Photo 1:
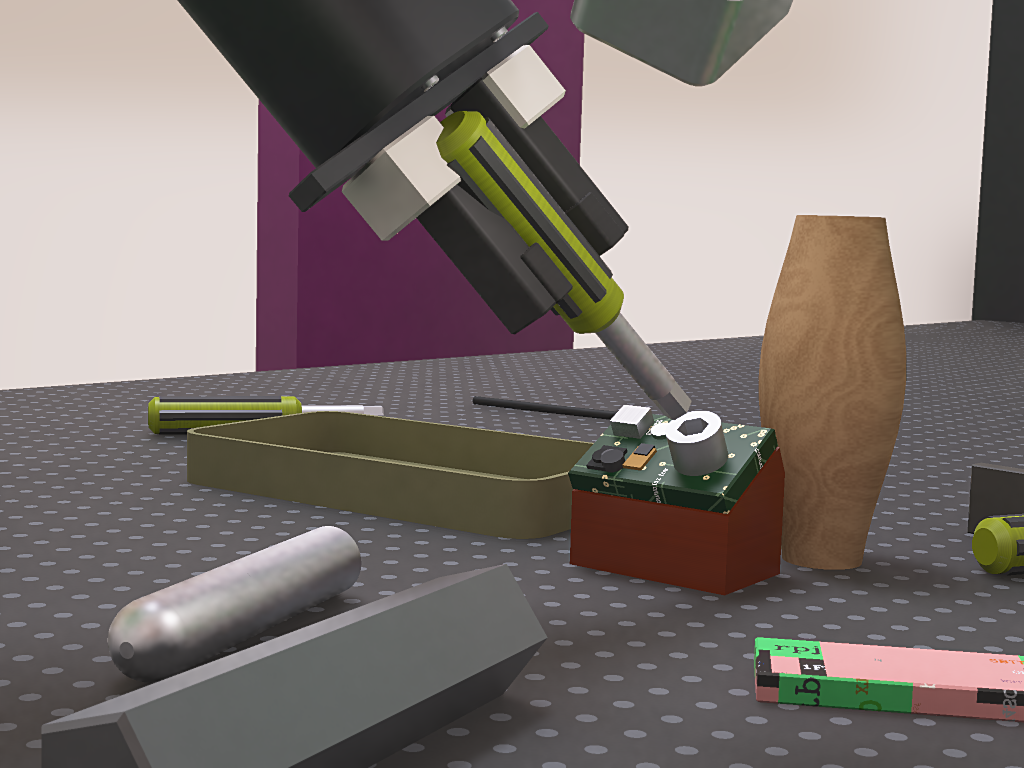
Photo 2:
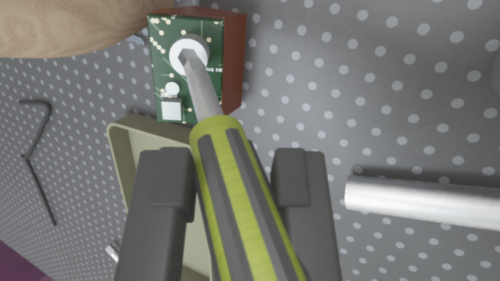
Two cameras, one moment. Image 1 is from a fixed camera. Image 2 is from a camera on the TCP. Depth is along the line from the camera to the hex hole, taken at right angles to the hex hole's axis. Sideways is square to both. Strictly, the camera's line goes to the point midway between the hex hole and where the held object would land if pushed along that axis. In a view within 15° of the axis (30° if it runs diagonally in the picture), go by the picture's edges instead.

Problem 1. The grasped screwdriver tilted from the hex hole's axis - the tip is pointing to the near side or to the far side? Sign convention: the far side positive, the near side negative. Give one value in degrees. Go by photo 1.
+5
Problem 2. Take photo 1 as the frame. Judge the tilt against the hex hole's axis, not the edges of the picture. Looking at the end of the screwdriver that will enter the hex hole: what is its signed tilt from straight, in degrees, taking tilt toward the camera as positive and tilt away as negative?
-5°
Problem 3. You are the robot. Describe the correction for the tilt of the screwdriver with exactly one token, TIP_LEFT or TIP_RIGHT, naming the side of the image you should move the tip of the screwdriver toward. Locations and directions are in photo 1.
TIP_LEFT
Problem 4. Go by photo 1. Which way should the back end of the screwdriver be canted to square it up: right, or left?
It should be canted right.
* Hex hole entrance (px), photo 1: (692, 426)
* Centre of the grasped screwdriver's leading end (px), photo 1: (679, 409)
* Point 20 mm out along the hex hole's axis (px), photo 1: (678, 370)
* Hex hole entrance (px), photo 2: (188, 58)
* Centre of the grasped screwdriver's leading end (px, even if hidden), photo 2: (194, 65)
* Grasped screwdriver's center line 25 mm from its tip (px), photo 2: (205, 101)
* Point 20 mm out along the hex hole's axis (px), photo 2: (181, 72)
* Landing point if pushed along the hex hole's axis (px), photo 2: (196, 60)
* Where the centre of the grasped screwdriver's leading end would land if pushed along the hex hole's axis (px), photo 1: (685, 433)
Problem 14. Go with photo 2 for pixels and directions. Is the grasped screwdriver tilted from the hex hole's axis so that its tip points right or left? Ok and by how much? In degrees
21 degrees left
